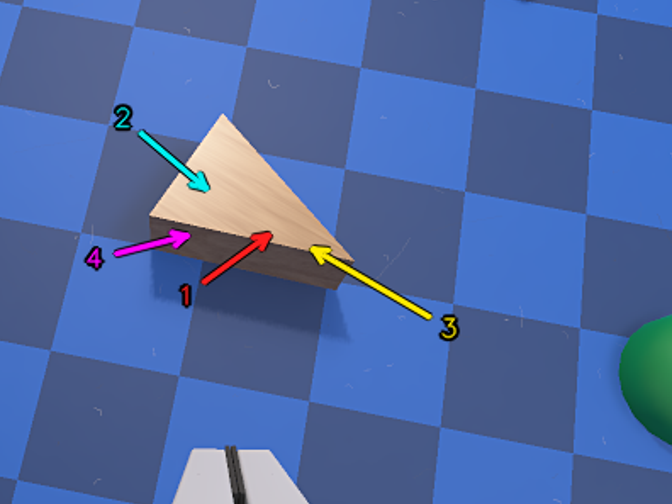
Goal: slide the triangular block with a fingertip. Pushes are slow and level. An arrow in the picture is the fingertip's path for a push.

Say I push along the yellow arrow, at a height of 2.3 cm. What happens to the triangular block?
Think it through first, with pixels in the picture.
The push goes from (429, 316) to (313, 249).
In the picture, it goes mostly left.
The center of mass is at (237, 213). Projected to the push's height, it's at (239, 206).
The push's line passes through the center of mass.
Pushing left, through the center of mass, slides it with almost no turn.
Answer: It slides along with almost no turn.
